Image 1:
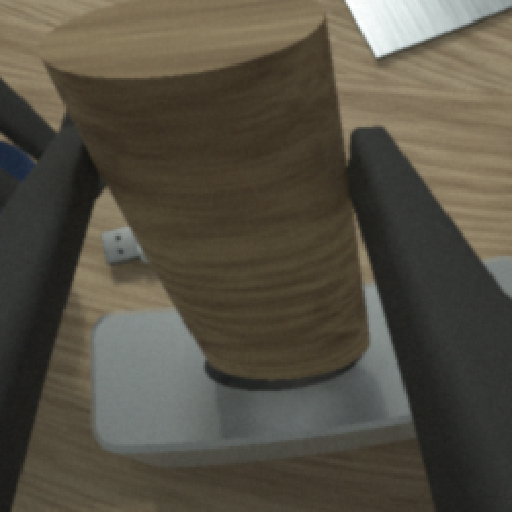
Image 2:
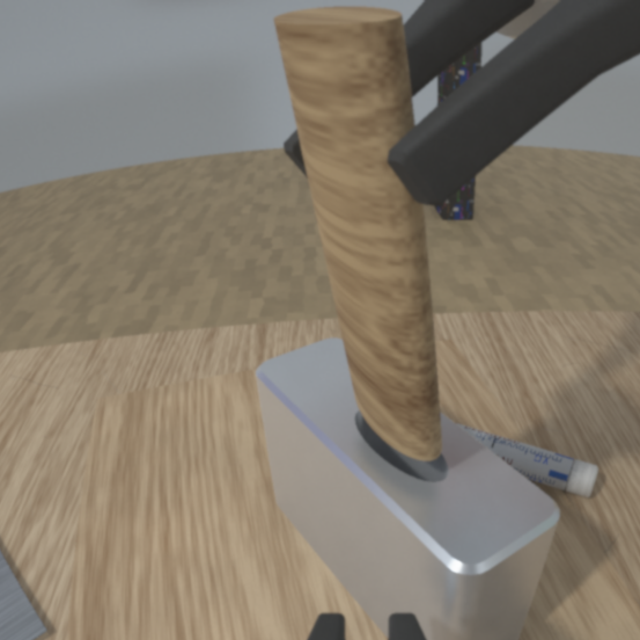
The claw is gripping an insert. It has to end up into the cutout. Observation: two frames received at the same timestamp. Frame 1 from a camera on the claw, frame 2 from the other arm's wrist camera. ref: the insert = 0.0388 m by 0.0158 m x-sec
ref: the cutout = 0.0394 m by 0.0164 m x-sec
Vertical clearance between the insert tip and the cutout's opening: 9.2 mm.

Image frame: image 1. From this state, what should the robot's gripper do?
Swing the insert's back end 4° to the right and 11° toward the bottom of the picture, pivoting on its lower end. Roll it 5° anticlockwise, as seen from its back end. Move the insert 1.0 mm to the left and 0.7 mm toward the bottom of the picture. Then push it straight in.
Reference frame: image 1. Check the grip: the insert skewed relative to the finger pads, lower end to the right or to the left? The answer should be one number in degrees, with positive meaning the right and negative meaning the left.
11
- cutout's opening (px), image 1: (284, 358)
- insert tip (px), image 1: (286, 348)
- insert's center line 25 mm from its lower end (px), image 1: (270, 304)
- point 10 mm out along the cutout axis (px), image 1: (282, 350)
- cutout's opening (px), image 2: (399, 442)
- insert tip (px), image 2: (396, 415)
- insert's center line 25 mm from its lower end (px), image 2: (385, 348)
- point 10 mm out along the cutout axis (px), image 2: (400, 414)
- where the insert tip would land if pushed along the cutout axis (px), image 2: (395, 441)
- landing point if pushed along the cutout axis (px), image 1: (288, 355)
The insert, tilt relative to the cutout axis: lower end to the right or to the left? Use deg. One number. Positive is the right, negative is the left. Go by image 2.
7
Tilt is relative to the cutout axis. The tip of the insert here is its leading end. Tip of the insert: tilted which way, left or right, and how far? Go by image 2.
7° to the right
